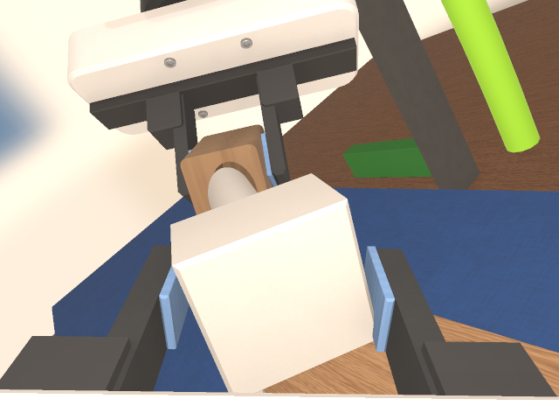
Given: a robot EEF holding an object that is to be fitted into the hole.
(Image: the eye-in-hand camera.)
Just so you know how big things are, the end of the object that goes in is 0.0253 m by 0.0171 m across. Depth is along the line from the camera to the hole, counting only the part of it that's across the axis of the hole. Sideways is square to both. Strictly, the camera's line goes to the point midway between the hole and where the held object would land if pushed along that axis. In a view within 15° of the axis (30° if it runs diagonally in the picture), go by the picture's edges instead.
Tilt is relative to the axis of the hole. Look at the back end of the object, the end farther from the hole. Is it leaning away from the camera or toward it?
Toward it

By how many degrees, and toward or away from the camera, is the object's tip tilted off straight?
9 degrees, away from the camera.

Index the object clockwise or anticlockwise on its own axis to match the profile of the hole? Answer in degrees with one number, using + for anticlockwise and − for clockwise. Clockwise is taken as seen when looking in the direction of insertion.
-3

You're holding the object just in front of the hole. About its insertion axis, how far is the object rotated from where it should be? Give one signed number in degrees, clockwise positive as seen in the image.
-3°

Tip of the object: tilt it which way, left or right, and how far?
14° to the right

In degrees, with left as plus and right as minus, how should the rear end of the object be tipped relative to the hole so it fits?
+14°

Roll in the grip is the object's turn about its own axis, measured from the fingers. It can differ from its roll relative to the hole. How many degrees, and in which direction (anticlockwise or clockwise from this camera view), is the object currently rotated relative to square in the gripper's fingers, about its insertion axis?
17°, anticlockwise
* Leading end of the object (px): (232, 199)
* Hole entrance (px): (235, 193)
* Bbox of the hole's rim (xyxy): [211, 161, 258, 223]
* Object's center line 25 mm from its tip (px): (244, 222)
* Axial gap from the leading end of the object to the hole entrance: 7 mm
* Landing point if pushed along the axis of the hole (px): (235, 193)
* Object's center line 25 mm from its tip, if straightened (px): (222, 227)
